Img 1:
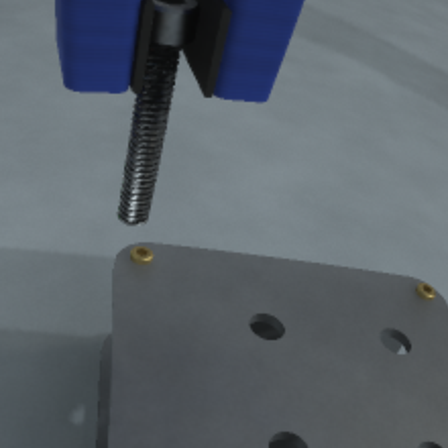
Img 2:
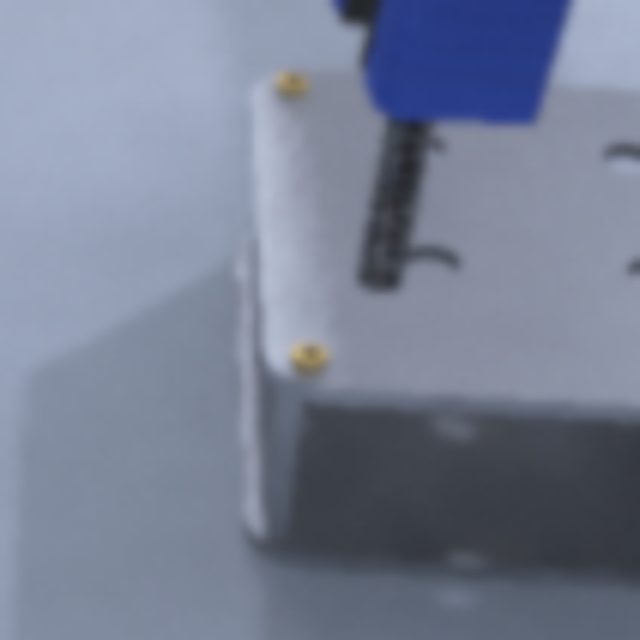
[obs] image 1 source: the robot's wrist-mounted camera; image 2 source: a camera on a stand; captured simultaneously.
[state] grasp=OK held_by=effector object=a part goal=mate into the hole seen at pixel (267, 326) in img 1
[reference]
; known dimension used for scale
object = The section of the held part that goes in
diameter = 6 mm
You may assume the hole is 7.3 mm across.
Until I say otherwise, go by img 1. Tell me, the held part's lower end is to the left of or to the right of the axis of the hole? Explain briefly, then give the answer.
Tip at (132, 216), hole at (267, 326)
Gap along the axis ≈ 14.6 mm
Pushed straight in, it lands at (123, 276)
Its miss has a component of 152.5 px left
Scale that way ≈ 5.13 px/mm
Offset = 152.5 / 5.13 = 29.7 mm
Answer: left
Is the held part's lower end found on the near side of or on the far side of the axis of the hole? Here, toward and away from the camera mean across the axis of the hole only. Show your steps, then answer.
Img 1: tip at (132, 216), hole at (267, 326)
Img 2: tip at (378, 282), hole at (432, 260)
Let g be the gap along the axis, d the offset away from img 1's camera, and s the offset to the right in img 1
s ≈ -29.7 mm
In img 1 it looks 9.9 mm out along the axis: 0.76 g + 0.65 d + 0.1 s = 9.9
In img 2 it looks -6.0 mm across the axis (right is positive): -0.99 d + 0.11 s = -6.0
Solving: g = 14.6 mm, d = 2.8 mm
Answer: far side
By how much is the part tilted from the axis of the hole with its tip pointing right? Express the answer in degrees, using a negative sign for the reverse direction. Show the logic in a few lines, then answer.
Tip at (132, 216)
30 mm back along its center line: (158, 71)
If it were straight, that would be at (154, 65)
The difference has a component of 5.7 px right
At about 6.33 px/mm, that's 5.7 / 6.33 = 0.9 mm
Its upper end leans asin(0.9 / 30) = 2° that way, so its tip points left
Answer: -2
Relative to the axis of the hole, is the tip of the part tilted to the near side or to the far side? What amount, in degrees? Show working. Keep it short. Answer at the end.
If it were straight, the part would be seen about 55° from end-on
It's seen about 52° from end-on
Its upper end leans 55 - 52 = 3° to the near side, so its tip points to the far side
Answer: 3° to the far side
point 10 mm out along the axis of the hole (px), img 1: (281, 287)
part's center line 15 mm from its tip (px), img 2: (400, 174)
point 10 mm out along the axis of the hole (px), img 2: (441, 194)
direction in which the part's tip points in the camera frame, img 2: [-0.12, 0.81, 0.57]
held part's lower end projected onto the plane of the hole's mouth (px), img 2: (365, 382)
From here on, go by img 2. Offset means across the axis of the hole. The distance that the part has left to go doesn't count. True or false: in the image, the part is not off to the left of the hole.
False
